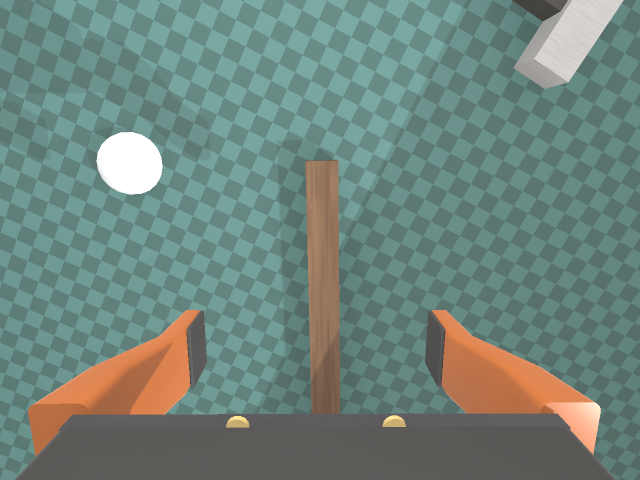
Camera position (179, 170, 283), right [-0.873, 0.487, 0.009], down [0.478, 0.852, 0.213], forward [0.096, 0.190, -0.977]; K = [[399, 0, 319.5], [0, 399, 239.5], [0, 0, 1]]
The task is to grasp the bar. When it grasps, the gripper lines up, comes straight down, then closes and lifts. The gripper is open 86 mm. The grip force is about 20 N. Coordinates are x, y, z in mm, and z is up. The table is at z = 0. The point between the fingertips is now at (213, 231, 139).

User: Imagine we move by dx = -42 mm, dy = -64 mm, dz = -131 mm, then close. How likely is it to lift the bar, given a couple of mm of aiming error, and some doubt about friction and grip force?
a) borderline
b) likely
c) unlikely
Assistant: a

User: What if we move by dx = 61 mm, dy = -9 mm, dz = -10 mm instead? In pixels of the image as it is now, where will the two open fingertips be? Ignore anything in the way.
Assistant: (79, 373) and (282, 372)

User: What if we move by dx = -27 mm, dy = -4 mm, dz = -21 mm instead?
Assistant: (266, 278) and (464, 278)

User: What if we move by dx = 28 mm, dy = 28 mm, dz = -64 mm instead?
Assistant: (221, 348) and (373, 347)

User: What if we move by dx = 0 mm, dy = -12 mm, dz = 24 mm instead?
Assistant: (166, 341) and (430, 340)

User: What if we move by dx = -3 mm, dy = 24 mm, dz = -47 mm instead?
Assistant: (260, 332) and (427, 331)

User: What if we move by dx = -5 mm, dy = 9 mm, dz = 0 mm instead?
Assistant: (228, 350) and (447, 350)
